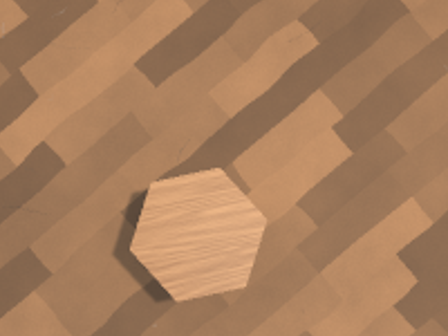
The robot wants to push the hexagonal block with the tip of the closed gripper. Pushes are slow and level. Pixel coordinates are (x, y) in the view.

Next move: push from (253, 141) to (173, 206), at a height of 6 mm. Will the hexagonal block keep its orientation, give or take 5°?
No.

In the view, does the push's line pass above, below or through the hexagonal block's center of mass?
Above it

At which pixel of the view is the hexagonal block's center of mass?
(195, 237)
